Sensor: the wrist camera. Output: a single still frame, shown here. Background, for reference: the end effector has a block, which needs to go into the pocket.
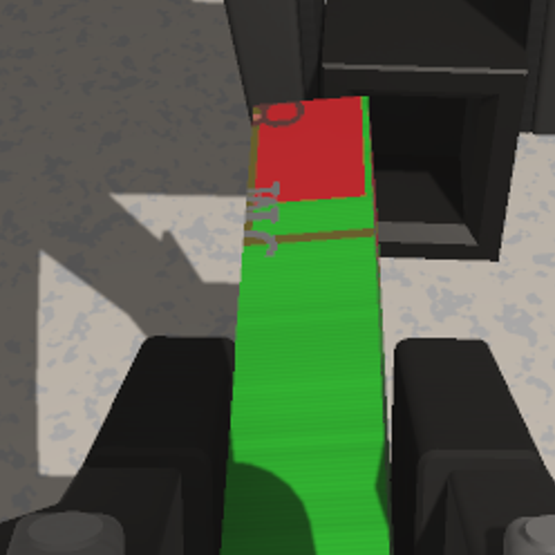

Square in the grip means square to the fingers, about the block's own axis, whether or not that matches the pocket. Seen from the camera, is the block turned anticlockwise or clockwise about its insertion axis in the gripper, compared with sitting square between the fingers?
Anticlockwise
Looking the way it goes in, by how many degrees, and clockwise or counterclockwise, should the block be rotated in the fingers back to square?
It should be rotated 6° clockwise back to square.
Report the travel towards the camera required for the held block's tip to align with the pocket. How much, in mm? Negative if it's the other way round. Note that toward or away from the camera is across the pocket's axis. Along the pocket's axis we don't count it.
-2.6
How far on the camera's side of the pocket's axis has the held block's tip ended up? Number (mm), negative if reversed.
2.6
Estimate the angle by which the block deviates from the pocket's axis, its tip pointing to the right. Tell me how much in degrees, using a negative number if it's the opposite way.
-2
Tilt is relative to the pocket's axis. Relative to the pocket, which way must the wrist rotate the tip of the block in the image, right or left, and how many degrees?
Right, 2 degrees
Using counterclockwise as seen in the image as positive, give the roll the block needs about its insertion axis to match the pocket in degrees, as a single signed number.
-6
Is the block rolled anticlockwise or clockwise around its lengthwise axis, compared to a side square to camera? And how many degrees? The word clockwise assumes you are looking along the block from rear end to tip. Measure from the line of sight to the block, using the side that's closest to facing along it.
Anticlockwise, 6°
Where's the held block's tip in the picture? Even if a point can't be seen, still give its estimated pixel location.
[318, 165]
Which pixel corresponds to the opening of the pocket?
[416, 171]
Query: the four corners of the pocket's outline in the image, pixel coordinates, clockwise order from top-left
[362, 103], [481, 106], [465, 233], [357, 229]
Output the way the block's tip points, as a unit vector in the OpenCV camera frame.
[0.00, -0.72, 0.70]
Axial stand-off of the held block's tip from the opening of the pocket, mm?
2.6 mm
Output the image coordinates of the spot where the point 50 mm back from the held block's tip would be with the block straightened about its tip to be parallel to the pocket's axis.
[296, 460]
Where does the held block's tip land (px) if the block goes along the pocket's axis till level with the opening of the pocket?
[319, 153]
